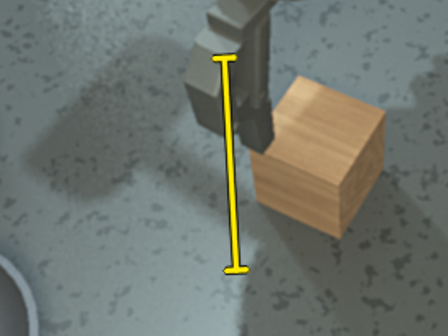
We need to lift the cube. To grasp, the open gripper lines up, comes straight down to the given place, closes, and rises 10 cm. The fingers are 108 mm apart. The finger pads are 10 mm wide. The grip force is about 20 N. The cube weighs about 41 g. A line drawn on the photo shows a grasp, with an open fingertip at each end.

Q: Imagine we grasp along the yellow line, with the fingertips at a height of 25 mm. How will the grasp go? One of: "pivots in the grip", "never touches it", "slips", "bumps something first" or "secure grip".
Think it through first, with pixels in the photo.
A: Open fingertips: (224, 58) and (236, 270)
Way in: clear.
Between the pads: nothing. They close 4 mm to the side of it.
Answer: never touches it
